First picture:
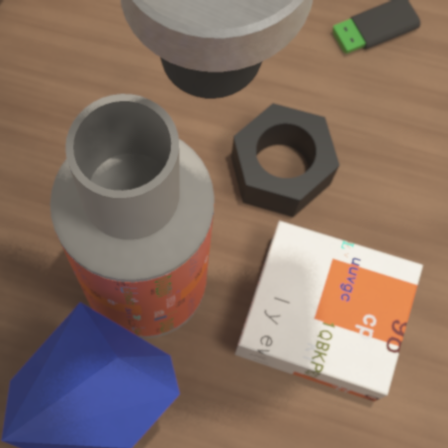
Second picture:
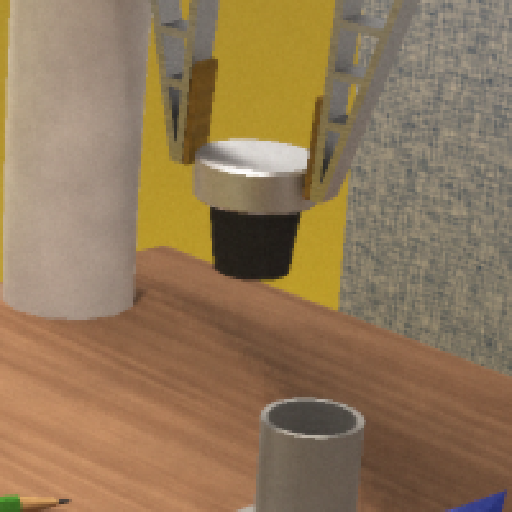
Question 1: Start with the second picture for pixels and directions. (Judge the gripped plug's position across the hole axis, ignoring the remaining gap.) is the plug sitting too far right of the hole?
no

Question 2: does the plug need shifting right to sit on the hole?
yes

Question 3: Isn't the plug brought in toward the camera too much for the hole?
No

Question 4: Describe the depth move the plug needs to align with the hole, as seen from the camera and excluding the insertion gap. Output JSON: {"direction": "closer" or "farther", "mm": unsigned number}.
{"direction": "closer", "mm": 8.7}

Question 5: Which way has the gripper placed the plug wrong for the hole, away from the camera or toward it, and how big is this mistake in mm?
Away from the camera, 8.7 mm.
